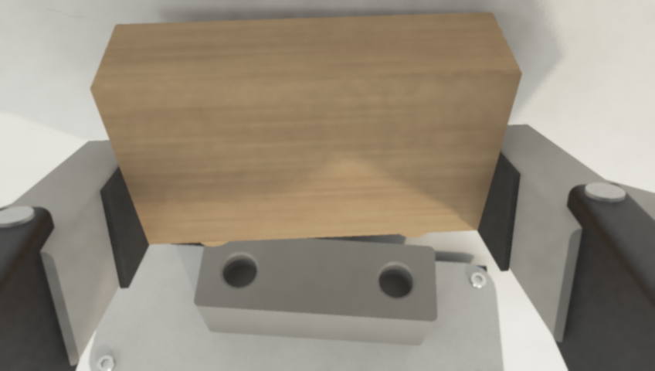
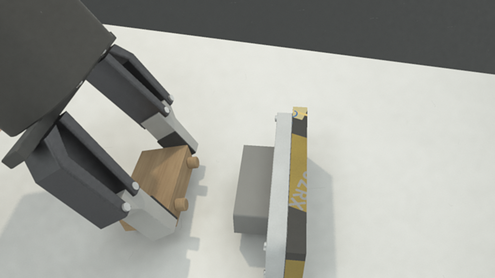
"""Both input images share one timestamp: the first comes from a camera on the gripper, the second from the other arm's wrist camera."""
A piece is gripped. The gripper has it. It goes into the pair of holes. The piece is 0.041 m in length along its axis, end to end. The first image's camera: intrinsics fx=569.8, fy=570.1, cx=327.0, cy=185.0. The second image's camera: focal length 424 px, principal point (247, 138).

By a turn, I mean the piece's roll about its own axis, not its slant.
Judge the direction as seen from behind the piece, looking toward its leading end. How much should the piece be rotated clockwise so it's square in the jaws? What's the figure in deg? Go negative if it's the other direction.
0
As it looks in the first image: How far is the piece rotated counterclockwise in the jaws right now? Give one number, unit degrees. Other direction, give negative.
0
